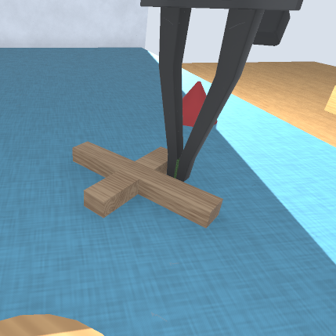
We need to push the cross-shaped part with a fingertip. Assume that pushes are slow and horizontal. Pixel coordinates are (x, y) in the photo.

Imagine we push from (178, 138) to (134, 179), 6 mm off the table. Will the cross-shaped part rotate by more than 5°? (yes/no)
no
